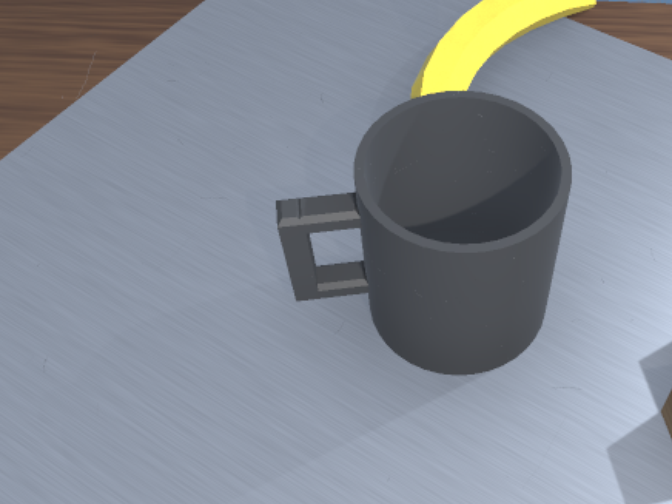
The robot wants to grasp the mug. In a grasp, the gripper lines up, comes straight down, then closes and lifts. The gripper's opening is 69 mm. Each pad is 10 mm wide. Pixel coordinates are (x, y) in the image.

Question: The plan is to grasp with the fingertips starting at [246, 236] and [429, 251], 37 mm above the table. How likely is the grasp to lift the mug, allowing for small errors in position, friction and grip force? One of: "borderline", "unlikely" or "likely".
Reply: likely
